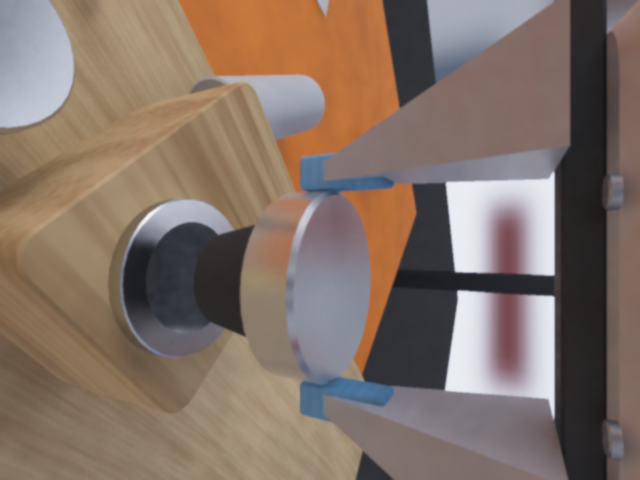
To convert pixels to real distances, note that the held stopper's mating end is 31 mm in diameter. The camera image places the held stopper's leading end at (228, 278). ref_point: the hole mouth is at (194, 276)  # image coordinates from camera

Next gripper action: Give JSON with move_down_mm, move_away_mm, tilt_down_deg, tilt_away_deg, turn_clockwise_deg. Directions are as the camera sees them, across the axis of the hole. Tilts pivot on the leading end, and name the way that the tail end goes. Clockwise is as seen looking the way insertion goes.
{"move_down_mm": 0.1, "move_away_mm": 0.0, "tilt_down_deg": 0, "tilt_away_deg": 0, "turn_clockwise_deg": 0}

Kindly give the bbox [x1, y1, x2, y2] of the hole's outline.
[146, 221, 230, 333]

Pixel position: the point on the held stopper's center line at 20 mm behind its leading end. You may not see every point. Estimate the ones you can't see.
(291, 282)

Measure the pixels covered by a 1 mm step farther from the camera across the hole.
2.6

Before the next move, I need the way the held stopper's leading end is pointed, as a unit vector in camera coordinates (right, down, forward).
[-0.89, 0.00, 0.46]

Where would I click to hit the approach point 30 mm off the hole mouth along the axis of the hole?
(282, 282)

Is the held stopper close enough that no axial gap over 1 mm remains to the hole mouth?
no

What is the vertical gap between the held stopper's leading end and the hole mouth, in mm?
13

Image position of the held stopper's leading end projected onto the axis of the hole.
(228, 279)

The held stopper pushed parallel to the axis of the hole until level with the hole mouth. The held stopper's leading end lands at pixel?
(194, 276)

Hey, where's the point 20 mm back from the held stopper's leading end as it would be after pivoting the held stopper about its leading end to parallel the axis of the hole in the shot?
(291, 282)
